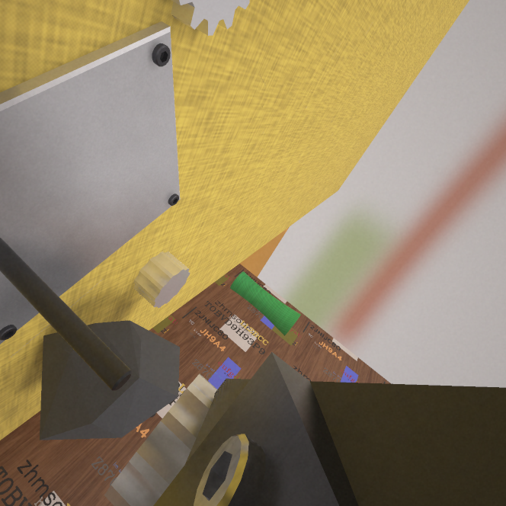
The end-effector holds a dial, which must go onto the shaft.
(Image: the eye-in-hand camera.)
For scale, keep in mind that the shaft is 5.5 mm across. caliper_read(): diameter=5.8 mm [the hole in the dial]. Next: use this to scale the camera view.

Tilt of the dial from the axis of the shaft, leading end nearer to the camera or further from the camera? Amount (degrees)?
Nearer, 3.3°
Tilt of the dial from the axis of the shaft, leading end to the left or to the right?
Left
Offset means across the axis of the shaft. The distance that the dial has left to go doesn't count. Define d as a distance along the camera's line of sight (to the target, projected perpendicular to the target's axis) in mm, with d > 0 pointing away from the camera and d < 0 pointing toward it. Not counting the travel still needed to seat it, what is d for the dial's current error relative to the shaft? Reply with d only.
5.7
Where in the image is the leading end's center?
(156, 428)
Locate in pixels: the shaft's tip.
(123, 382)
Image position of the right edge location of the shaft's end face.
(131, 374)
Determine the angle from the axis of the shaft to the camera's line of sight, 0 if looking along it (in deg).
77.1°
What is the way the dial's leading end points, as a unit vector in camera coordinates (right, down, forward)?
[-0.78, -0.60, 0.19]
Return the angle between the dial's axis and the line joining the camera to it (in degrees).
88.7°
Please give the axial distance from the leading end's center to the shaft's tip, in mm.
12.0 mm
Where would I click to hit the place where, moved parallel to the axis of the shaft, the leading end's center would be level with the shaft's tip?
(121, 391)
